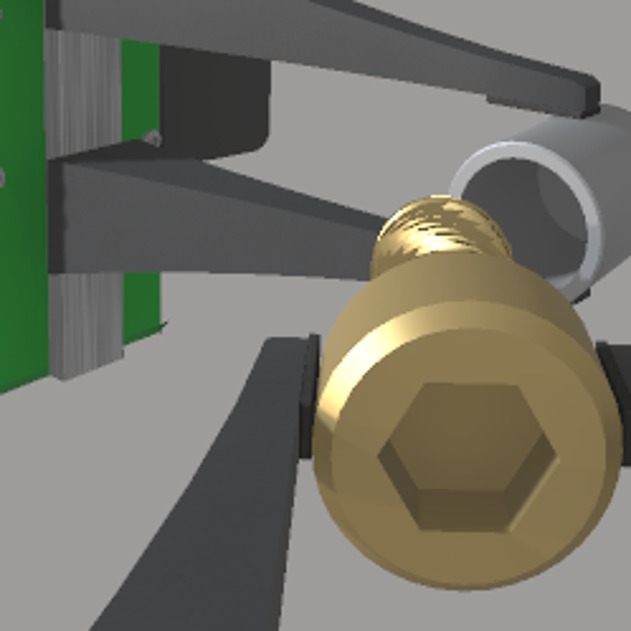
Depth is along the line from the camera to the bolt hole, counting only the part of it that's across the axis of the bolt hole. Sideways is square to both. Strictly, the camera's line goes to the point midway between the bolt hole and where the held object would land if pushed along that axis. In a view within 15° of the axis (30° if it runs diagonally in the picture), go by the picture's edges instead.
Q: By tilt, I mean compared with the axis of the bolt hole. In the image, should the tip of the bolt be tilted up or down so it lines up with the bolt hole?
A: down

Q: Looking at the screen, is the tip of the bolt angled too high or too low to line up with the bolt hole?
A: Too high

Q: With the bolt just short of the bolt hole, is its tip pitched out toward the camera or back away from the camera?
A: Back away from the camera

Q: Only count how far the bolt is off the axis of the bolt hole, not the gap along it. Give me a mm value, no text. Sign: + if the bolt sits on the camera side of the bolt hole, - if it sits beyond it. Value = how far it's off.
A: -8.0

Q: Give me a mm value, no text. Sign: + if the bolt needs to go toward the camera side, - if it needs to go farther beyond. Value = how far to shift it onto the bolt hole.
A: 8.0
